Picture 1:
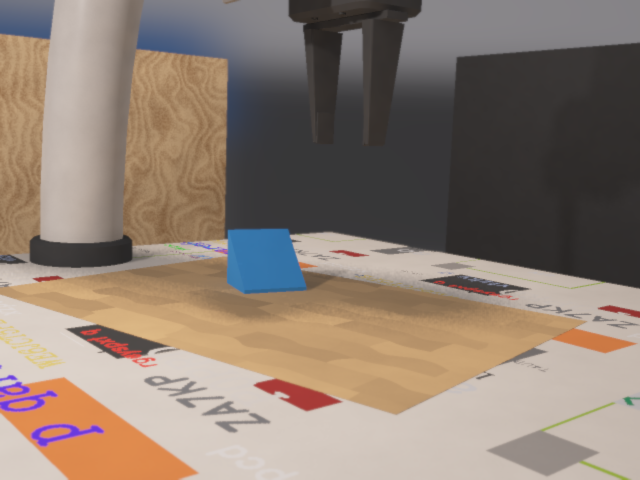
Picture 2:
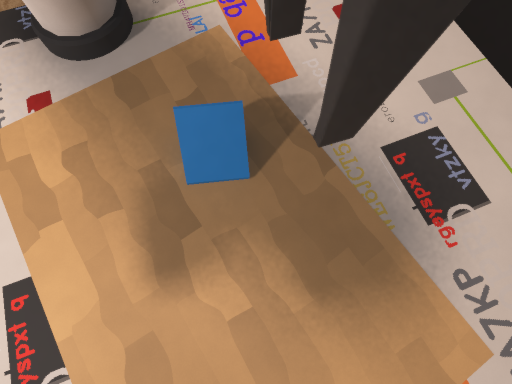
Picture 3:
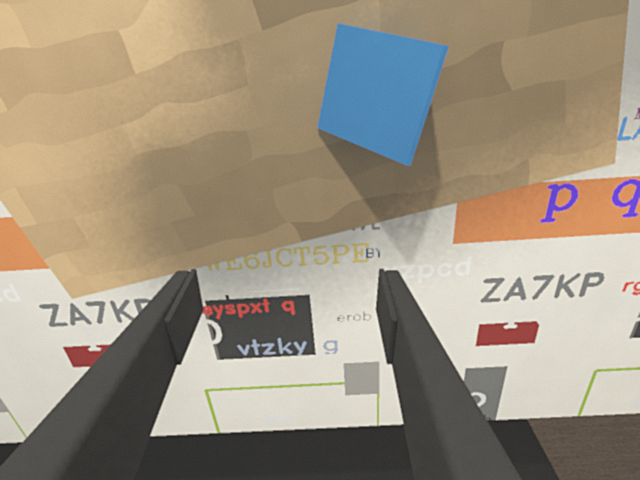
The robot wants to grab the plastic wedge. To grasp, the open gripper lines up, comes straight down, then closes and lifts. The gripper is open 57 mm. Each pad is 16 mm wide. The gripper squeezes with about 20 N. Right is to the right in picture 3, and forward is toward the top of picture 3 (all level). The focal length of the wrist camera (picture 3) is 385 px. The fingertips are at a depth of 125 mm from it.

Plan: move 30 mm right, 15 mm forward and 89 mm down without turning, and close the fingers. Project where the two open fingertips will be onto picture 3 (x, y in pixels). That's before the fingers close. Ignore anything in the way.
[302, 162] and [414, 162]

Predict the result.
It slips out as the fingers close.

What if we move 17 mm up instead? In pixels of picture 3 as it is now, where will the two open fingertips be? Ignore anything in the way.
[184, 325] and [385, 324]

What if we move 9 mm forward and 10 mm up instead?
[186, 285] and [383, 284]

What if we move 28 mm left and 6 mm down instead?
[122, 278] and [291, 278]

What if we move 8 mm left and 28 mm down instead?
[199, 246] and [346, 246]
